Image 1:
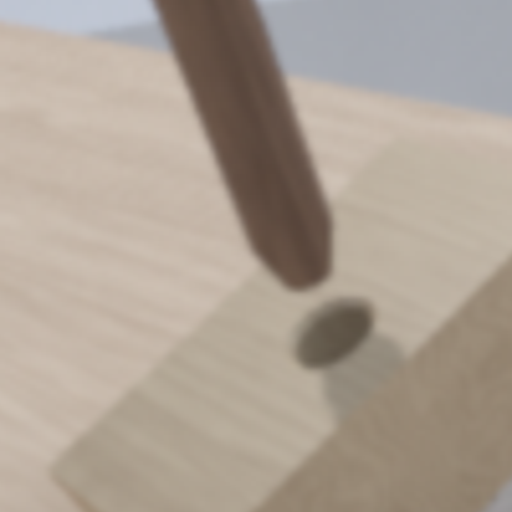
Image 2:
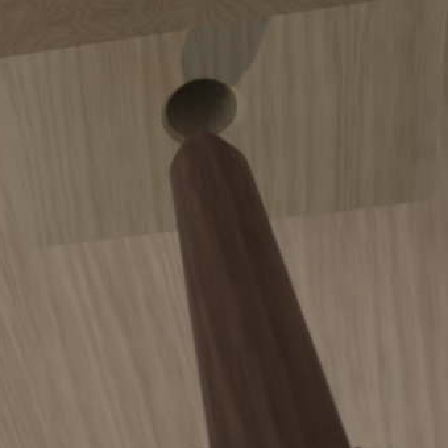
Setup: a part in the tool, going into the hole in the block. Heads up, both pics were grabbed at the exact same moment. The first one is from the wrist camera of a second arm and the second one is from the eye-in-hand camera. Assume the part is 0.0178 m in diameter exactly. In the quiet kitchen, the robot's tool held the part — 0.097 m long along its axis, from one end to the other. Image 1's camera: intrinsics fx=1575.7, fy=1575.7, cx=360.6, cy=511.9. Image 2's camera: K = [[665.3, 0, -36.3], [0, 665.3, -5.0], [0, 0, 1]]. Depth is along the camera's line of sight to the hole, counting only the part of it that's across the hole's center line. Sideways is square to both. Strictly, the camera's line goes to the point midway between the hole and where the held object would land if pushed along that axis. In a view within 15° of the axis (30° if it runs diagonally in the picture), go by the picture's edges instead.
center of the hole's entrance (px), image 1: (329, 332)
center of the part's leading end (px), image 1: (307, 275)
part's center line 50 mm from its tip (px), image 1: (226, 58)
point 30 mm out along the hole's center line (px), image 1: (260, 224)
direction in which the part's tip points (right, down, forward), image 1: [0.27, 0.69, 0.67]
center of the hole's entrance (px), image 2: (203, 112)
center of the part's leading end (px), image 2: (203, 150)
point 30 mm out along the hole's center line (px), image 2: (243, 185)
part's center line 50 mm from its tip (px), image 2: (240, 297)
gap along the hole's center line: 1.22 cm
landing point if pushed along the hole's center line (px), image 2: (190, 123)
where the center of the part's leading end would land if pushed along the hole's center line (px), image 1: (334, 317)
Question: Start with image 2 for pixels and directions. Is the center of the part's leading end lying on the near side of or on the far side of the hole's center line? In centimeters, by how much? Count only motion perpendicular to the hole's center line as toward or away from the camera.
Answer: far side, 0.13 cm
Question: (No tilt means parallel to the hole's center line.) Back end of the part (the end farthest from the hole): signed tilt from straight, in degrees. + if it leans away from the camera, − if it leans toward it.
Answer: -8°
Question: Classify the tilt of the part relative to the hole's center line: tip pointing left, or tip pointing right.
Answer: right
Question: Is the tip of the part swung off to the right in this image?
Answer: Yes.
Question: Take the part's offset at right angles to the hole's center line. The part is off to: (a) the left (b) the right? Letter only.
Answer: a
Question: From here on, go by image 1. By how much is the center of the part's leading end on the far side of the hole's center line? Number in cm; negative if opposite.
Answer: 0.37
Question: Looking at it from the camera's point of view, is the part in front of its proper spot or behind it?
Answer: behind
